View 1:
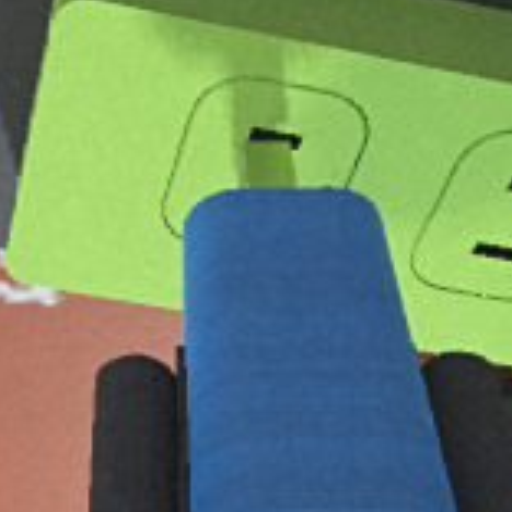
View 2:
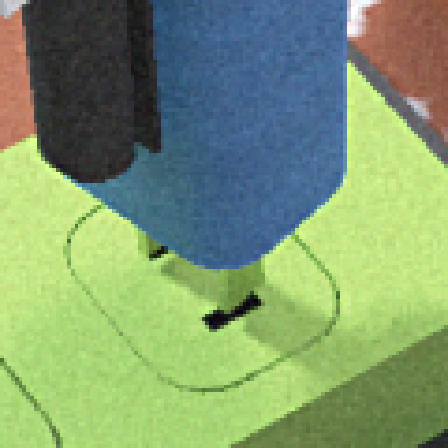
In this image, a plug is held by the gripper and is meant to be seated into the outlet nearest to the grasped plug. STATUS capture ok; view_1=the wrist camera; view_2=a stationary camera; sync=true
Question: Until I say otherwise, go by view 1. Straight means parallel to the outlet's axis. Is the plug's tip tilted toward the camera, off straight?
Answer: Yes.

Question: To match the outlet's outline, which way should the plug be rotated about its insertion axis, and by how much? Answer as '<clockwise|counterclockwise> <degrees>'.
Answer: clockwise 14
